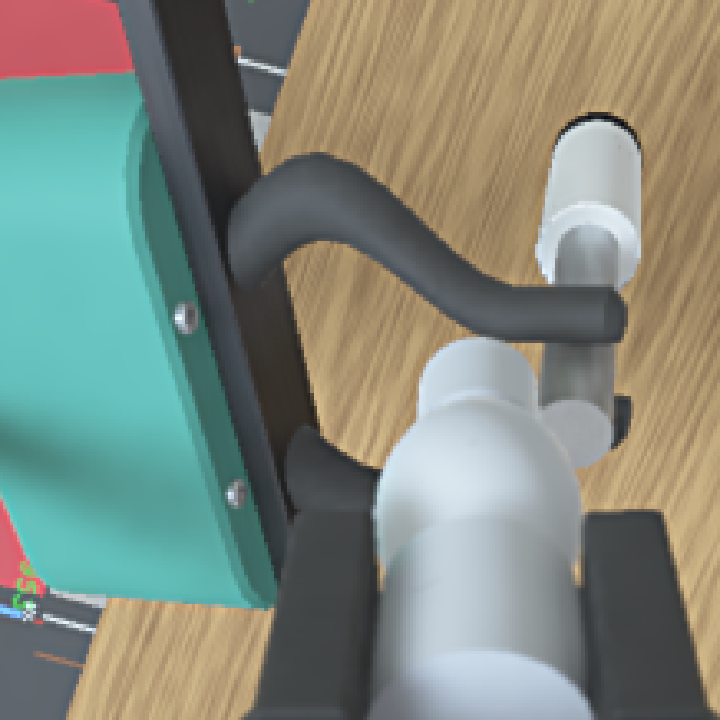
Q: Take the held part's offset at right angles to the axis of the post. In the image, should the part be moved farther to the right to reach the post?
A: Yes
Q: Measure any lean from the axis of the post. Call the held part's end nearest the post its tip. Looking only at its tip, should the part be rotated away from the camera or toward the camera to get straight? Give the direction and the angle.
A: Toward the camera, 4°
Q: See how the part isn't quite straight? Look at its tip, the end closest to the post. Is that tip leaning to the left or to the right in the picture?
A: Left
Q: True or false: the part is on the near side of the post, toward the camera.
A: True
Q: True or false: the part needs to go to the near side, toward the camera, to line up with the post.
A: False
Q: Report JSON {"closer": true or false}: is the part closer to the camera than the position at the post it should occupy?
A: {"closer": true}
